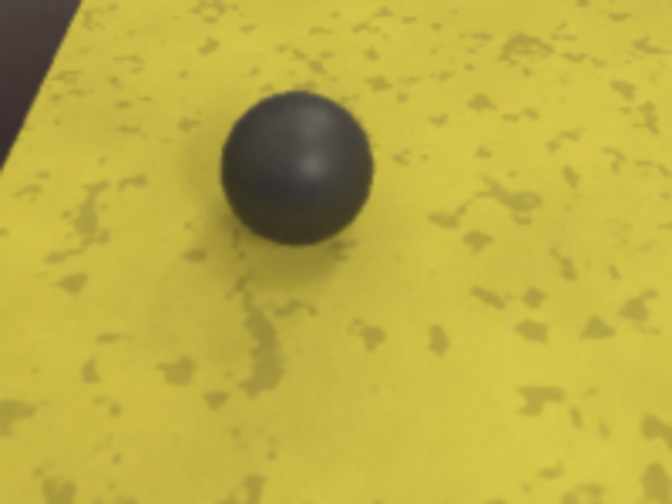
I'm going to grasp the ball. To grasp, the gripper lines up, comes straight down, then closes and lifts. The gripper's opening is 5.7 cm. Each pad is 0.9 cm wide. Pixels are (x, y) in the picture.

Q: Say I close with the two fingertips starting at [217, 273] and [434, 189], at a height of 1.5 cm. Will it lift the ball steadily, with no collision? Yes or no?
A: No
